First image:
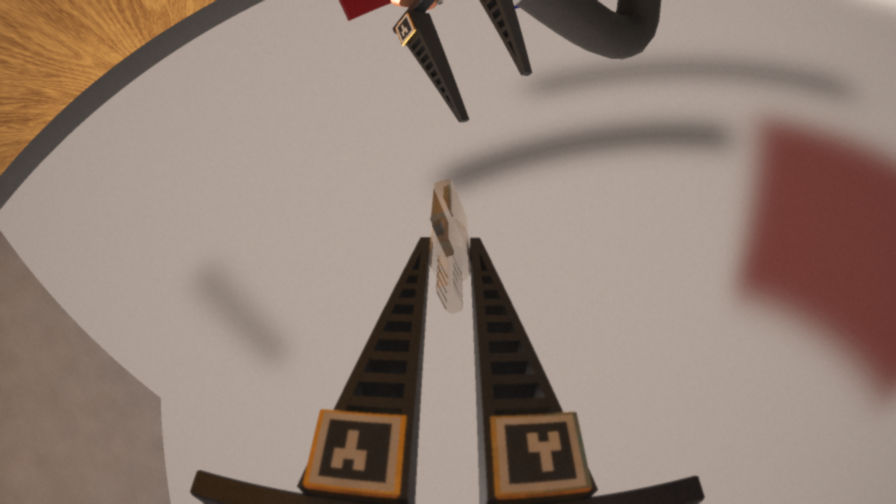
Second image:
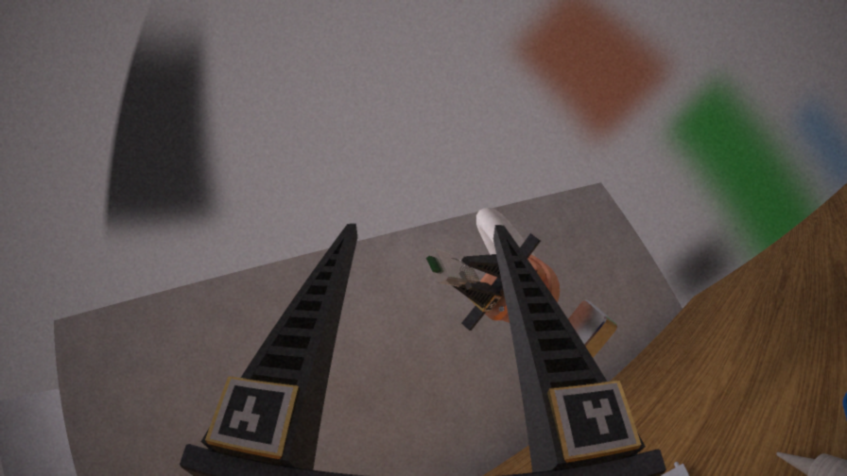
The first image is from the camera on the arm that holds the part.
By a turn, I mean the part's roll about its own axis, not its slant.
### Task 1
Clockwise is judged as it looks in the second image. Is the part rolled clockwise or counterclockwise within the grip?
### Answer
Clockwise

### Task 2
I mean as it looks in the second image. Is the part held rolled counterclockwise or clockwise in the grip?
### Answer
Clockwise

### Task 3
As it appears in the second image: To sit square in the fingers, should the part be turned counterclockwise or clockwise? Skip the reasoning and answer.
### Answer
Counterclockwise
